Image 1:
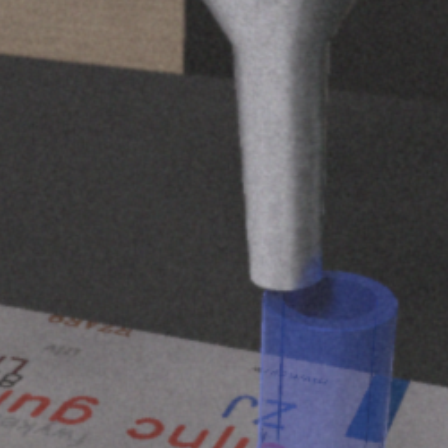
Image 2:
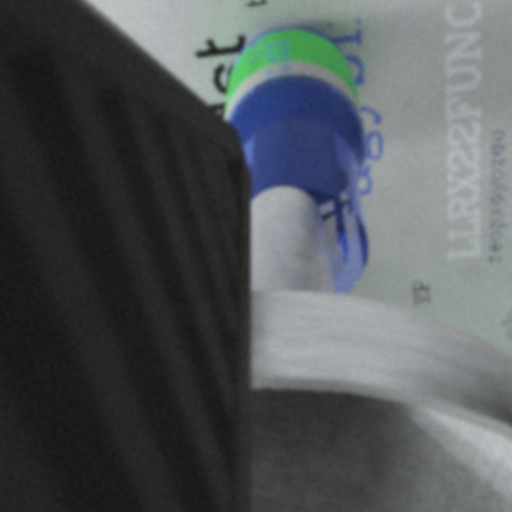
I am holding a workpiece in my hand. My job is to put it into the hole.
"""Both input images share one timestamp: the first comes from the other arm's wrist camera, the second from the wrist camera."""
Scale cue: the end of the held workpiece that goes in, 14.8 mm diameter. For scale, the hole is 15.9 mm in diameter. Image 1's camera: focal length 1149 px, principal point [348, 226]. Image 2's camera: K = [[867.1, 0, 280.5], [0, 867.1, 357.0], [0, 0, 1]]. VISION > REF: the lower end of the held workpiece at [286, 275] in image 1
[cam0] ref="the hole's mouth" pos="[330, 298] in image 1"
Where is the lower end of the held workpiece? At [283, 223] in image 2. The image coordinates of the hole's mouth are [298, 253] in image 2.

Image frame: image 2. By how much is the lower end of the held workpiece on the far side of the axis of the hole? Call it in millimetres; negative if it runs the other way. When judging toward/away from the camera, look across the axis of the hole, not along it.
-7
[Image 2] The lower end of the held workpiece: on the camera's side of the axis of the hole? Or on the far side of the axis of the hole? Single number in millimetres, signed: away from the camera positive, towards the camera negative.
-7
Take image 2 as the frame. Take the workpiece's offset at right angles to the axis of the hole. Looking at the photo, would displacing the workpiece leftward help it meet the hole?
No
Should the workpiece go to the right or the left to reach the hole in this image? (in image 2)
The right
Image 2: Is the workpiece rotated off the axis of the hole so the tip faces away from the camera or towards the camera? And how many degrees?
3.5° away
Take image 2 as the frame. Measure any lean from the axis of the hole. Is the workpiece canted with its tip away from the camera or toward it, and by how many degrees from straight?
Tip away from the camera, 3.5°
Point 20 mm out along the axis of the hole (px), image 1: [337, 186]
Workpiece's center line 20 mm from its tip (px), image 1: [283, 160]
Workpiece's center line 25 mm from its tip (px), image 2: [282, 304]
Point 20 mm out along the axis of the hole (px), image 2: [301, 323]
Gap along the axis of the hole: 4 mm
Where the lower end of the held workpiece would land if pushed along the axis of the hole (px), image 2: [283, 213]
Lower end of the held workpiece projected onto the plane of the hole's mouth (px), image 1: [285, 294]
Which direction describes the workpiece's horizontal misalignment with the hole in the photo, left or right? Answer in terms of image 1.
Left
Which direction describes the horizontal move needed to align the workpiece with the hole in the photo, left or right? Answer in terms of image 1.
Right
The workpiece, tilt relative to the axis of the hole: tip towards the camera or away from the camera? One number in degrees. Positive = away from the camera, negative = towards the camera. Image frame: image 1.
-0.8
